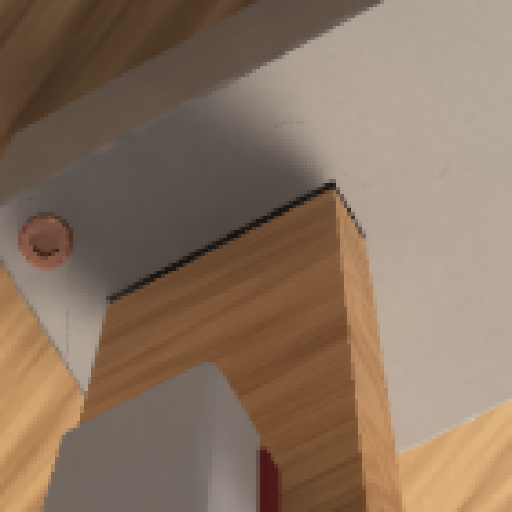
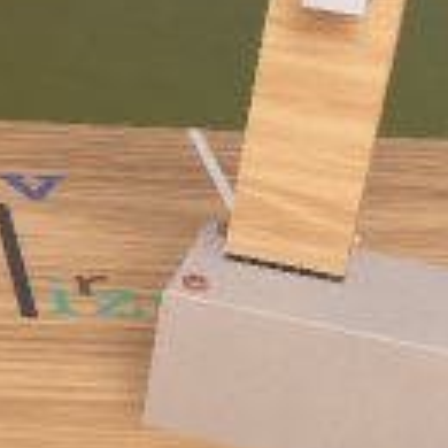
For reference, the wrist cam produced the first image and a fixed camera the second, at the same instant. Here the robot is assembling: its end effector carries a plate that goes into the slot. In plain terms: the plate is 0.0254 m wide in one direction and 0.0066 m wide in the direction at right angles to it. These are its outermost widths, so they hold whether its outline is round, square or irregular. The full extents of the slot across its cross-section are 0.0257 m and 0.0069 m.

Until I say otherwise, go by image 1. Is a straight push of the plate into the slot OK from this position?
Yes. It's lined up and straight, so slide it straight in.
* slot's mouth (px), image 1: (235, 268)
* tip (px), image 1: (235, 274)
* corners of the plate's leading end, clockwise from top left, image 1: (108, 304), (334, 186), (366, 243), (141, 358)
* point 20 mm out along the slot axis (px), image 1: (230, 342)
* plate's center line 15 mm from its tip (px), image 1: (232, 328)
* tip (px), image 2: (286, 259)
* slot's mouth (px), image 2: (284, 265)
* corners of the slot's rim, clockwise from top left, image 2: (228, 247), (347, 271), (342, 283), (222, 258)
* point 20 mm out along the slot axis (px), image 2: (301, 178)
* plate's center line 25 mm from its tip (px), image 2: (307, 149)
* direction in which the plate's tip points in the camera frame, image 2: [-0.05, 0.86, 0.50]
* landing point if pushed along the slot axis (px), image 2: (284, 265)
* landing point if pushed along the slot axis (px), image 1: (236, 269)
